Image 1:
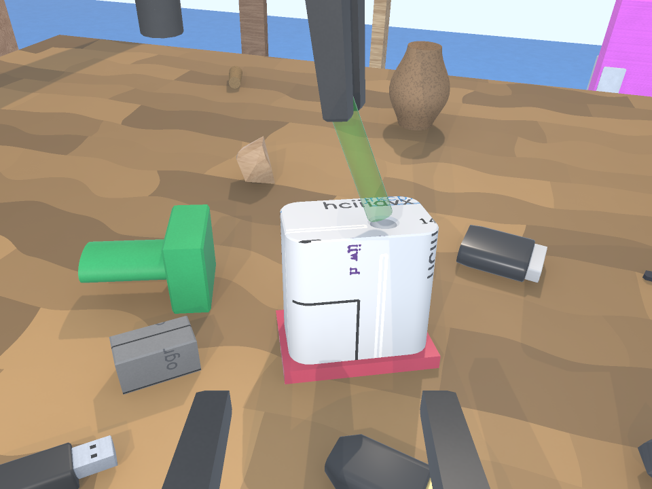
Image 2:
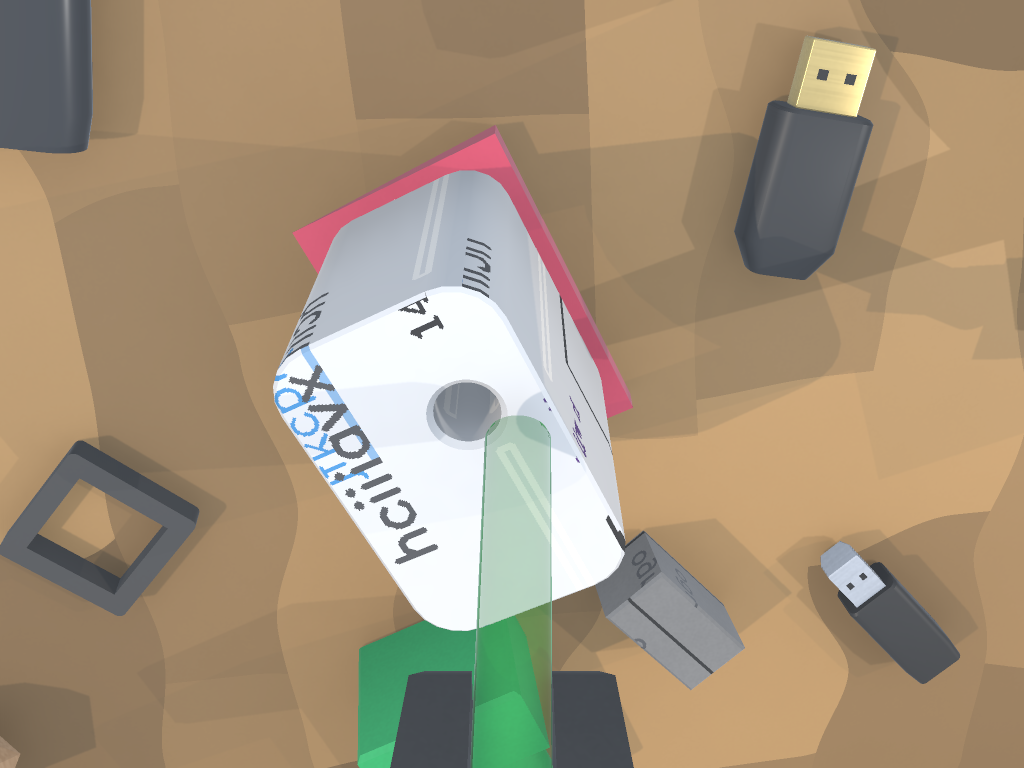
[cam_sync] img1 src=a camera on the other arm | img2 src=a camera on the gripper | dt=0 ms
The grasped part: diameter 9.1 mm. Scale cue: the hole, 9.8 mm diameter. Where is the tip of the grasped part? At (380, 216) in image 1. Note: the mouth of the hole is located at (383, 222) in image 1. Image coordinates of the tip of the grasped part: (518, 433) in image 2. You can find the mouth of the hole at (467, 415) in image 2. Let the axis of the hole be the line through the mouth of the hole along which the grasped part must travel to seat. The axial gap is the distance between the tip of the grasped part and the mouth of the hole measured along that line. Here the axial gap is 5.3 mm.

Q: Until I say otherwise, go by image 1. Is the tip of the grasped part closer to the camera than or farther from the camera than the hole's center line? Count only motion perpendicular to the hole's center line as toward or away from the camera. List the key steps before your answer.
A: Image 1: tip at (380, 216), hole at (383, 222)
Image 2: tip at (518, 433), hole at (467, 415)
Let g be the gap along the axis, d the offset away from image 1's camera, and s the offset to the right in image 1
s ≈ -1.1 mm
In image 1 it looks 1.8 mm out along the axis: 0.91 g + 0.42 d = 1.8
In image 2 it looks 7.2 mm across the axis (right is positive): -0.96 d - 0.27 s = 7.2
Solving: g = 5.3 mm, d = -7.2 mm
Answer: closer
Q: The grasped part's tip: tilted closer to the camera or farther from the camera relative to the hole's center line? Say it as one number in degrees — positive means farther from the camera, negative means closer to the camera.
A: -5
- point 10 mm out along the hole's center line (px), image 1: (385, 196)
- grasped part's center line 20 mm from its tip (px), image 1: (361, 163)
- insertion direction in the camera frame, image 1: [0.00, 0.89, 0.46]
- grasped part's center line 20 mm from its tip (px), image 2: (515, 560)
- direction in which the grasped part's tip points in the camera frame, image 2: [0.02, -0.77, 0.64]
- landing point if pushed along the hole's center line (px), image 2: (518, 414)
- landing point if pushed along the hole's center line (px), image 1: (379, 230)
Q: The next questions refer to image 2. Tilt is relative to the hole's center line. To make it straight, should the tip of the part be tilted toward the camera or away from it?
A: The tip should be tilted 22° away from the camera.
